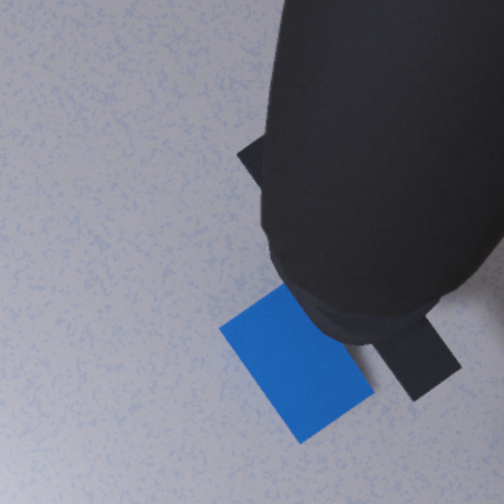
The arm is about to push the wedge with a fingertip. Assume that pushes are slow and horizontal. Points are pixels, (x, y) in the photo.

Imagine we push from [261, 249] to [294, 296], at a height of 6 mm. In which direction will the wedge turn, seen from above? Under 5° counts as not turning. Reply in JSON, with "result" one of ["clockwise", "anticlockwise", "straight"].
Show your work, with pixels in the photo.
In the photo, it goes mostly down.
The center of mass is at [287, 346].
The push's line passes right of the center of mass.
Pushing down, right of the center of mass, turns it clockwise.
Answer: {"result": "clockwise"}
